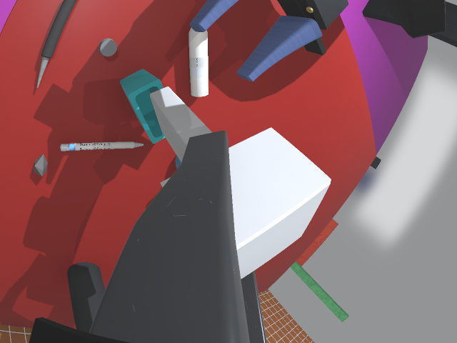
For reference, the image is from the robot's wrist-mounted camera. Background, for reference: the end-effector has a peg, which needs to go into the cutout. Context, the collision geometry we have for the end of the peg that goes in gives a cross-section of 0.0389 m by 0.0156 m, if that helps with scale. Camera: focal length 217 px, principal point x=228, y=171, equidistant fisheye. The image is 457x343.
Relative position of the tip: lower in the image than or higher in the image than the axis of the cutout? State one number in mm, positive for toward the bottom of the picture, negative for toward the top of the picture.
-4.3
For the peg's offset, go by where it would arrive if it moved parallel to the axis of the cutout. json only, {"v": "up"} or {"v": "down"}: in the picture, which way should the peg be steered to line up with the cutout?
{"v": "down"}
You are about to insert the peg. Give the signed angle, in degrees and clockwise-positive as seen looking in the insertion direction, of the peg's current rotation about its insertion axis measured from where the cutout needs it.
+4°
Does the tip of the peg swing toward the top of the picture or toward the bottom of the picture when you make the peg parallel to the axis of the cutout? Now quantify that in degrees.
8 degrees down
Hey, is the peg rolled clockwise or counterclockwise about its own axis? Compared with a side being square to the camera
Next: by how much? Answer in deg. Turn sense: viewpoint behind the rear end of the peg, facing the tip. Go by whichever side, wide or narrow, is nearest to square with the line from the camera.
17 degrees clockwise
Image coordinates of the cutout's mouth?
x=155, y=113
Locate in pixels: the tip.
x=165, y=111
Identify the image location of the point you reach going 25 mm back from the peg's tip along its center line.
x=177, y=126
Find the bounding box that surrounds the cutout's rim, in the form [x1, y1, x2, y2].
[133, 84, 175, 139]
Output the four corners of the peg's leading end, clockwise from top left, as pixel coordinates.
x=149, y=94, x=168, y=85, x=179, y=126, x=162, y=133
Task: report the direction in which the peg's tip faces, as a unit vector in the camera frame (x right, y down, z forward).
[-0.54, -0.63, 0.56]
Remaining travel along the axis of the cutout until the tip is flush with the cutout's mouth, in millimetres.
12.0 mm
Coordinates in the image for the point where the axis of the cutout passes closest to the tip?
x=159, y=117
